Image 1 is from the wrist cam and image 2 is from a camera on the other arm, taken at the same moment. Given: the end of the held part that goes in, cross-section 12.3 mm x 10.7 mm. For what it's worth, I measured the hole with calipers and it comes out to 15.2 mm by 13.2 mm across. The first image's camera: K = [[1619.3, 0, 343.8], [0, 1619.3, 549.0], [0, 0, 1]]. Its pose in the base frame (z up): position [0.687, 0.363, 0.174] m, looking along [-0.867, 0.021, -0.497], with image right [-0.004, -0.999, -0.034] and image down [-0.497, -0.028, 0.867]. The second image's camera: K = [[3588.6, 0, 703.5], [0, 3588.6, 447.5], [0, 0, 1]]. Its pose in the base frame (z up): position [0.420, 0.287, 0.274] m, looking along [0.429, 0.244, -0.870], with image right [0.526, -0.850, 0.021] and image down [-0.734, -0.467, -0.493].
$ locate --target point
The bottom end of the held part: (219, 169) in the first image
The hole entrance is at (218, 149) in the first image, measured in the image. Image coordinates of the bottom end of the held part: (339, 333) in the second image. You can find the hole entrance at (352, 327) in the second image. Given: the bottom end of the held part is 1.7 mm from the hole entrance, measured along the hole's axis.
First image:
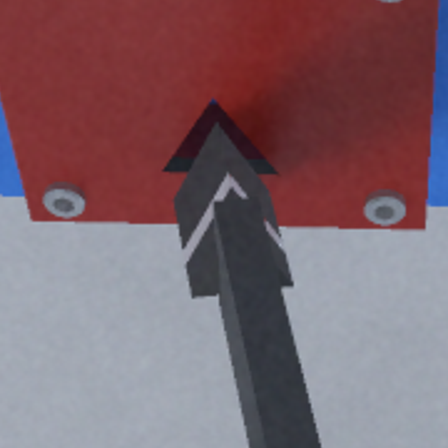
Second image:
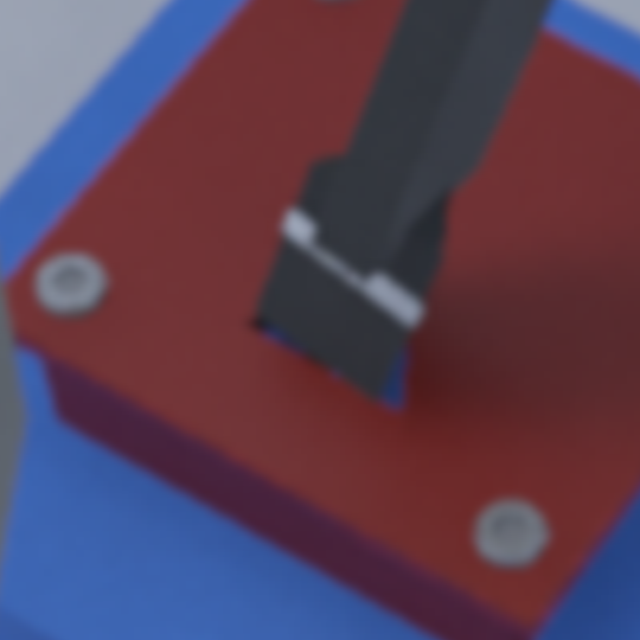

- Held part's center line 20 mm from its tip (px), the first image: (241, 265)
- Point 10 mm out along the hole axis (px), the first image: (212, 209)
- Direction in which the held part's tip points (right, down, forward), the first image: [-0.18, -0.72, 0.66]
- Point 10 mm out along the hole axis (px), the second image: (344, 259)
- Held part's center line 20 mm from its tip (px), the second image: (403, 185)
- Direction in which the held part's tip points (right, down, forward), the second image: [-0.32, 0.53, 0.79]
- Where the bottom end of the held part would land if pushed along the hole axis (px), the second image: (341, 344)
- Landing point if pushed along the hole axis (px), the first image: (220, 159)

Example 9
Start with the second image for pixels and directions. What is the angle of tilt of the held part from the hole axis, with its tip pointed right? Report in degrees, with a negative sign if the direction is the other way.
-18

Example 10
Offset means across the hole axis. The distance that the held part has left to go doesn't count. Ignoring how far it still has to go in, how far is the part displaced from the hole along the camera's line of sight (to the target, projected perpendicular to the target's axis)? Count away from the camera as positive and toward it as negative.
-1.5 mm

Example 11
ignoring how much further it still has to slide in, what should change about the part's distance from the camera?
make it farther

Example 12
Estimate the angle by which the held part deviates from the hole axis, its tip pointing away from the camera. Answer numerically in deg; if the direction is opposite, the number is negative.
-1
